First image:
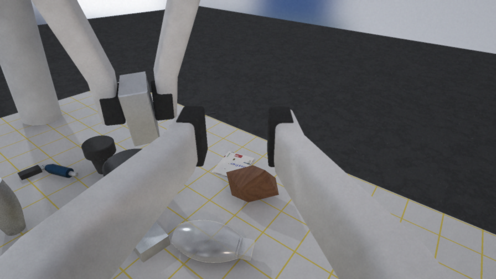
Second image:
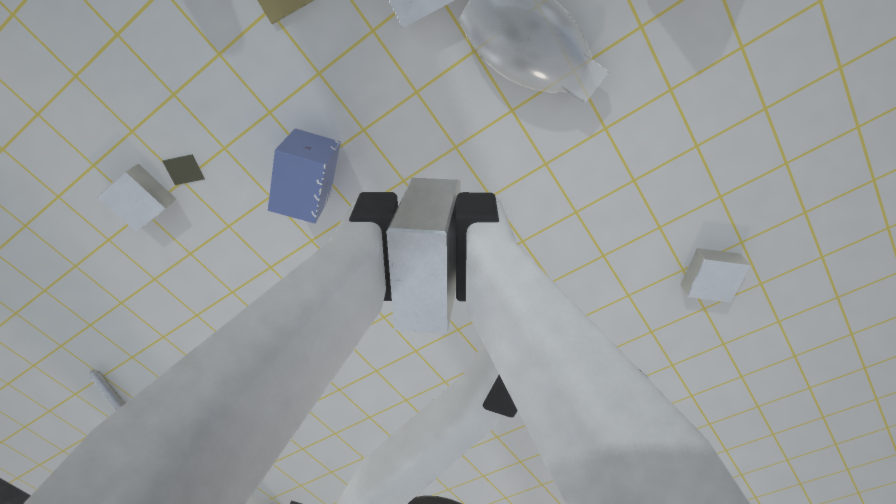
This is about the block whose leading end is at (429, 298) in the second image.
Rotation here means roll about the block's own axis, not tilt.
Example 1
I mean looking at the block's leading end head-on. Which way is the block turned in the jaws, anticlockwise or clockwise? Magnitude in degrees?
6.2° anticlockwise
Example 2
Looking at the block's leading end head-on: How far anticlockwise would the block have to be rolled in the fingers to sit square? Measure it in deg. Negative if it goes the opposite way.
-6.2
